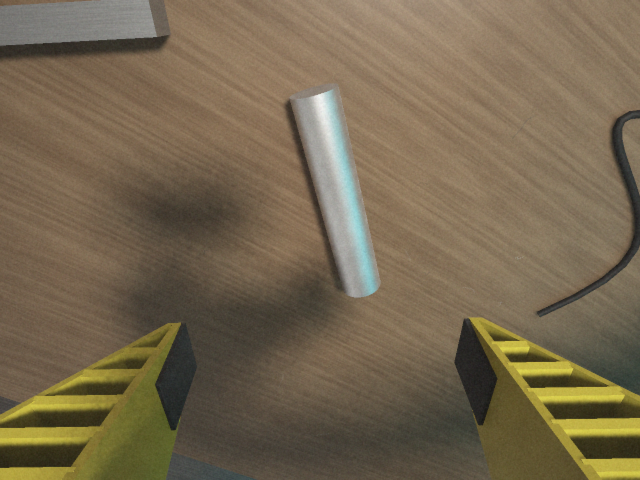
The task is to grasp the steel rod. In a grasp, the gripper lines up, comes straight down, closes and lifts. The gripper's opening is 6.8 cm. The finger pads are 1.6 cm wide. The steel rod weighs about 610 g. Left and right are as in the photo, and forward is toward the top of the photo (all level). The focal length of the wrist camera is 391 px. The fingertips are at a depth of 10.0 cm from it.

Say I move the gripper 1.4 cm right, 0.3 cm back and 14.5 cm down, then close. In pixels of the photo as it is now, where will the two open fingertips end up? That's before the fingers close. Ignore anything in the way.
(286, 162) and (404, 160)

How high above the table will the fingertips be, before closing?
1.9 cm

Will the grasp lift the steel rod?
No.
